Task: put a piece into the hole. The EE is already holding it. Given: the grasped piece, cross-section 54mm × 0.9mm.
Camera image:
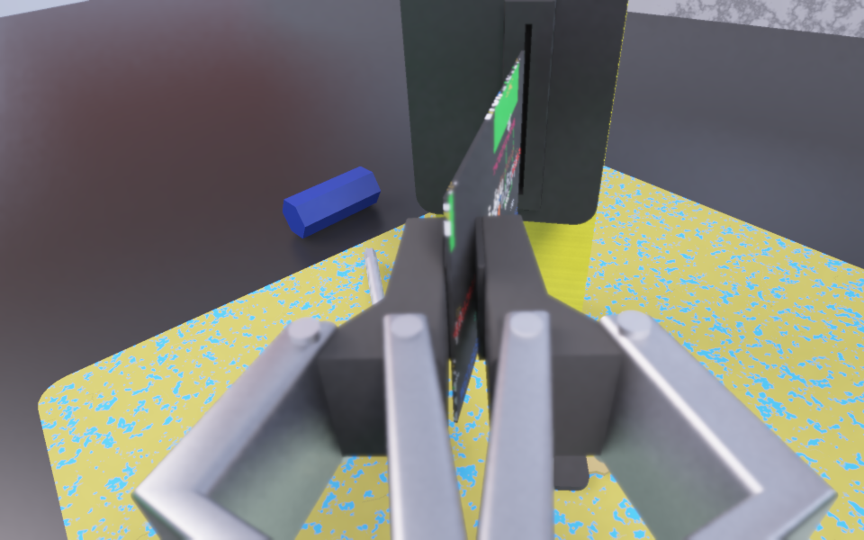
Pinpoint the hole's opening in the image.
(524, 117)

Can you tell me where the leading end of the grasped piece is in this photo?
(519, 143)

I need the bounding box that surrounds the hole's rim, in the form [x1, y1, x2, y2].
[517, 25, 532, 193]

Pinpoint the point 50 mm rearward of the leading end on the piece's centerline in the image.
(488, 227)

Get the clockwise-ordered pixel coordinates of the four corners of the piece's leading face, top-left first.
(521, 55), (524, 55), (517, 215), (514, 215)

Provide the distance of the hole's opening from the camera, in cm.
17.9 cm

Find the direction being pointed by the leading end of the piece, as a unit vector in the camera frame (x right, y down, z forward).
[0.27, -0.58, 0.77]

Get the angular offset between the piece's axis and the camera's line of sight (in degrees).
24 deg

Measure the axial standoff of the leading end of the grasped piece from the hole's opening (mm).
9.2 mm

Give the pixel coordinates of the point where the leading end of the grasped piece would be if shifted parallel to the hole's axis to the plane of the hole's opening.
(522, 130)

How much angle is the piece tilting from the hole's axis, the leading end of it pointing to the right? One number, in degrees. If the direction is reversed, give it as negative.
2

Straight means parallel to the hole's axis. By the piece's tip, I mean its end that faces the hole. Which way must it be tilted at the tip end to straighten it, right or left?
left

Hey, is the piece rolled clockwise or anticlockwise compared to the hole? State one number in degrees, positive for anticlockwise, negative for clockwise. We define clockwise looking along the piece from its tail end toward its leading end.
0

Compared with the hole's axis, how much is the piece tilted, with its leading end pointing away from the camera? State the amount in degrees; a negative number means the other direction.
1

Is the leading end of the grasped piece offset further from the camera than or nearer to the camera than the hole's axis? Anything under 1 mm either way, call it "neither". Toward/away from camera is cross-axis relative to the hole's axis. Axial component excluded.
Further

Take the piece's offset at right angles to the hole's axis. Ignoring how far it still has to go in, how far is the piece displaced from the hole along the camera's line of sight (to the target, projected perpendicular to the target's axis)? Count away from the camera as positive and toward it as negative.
+4.4 mm

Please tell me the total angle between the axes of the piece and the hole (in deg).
2 deg
